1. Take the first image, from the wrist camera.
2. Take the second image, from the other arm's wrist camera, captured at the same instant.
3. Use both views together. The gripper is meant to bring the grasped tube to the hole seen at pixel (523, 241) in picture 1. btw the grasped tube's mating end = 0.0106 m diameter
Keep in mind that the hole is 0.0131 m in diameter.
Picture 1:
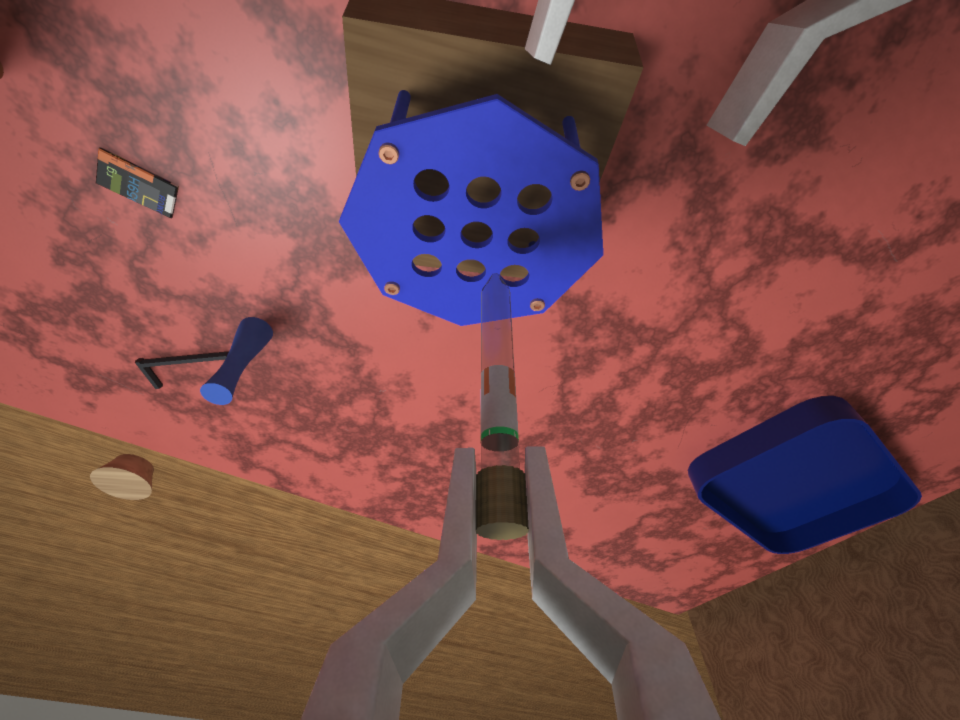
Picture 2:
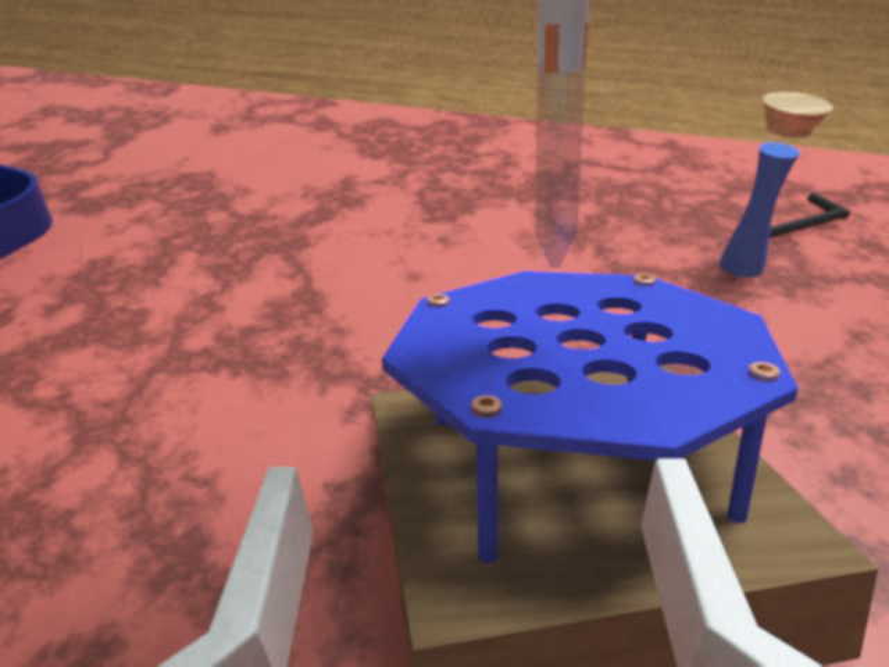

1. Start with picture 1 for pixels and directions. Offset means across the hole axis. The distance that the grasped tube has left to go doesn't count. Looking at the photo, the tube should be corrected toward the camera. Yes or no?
No
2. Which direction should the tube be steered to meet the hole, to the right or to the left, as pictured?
It should be steered to the right.
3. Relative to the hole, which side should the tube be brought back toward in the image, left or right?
Right
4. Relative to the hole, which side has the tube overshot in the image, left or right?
Left
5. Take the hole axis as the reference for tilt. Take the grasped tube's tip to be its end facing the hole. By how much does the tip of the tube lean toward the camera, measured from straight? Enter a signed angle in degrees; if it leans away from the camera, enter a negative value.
-1.6°
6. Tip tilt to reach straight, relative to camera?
1.6° toward the camera.
